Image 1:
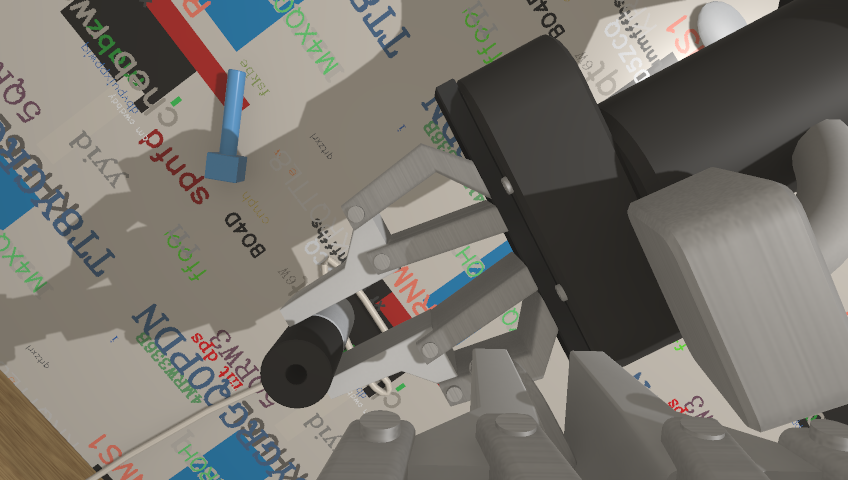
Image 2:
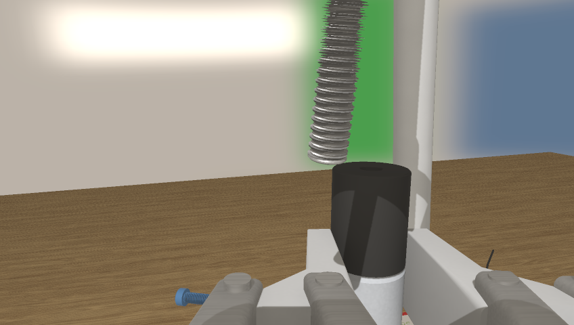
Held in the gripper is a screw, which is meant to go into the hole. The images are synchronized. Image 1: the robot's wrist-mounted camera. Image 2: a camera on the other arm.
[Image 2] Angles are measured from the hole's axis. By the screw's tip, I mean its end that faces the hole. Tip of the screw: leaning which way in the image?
Left
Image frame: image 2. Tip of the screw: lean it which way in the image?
Right
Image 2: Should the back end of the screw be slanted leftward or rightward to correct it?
It should be slanted leftward.
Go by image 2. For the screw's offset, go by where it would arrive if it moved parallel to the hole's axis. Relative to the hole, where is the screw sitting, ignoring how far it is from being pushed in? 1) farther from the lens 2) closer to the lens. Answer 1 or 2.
2
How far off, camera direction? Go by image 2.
46.6 mm too close to the camera.
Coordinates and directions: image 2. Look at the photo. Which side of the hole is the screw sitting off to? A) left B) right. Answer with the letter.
A
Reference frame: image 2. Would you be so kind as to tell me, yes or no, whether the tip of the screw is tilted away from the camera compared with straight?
Yes
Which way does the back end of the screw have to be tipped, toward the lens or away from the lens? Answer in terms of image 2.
Away from the lens
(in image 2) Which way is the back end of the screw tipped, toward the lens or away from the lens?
Toward the lens
